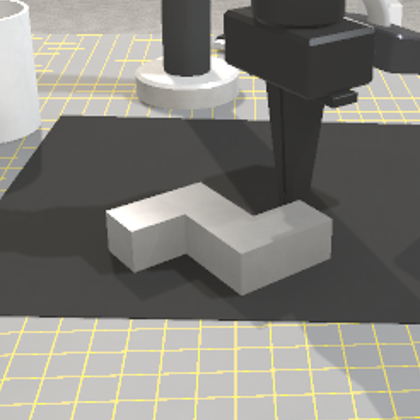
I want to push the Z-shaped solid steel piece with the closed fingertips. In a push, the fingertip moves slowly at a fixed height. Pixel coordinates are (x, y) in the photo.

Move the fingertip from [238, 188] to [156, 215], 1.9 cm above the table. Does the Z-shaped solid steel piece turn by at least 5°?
Yes
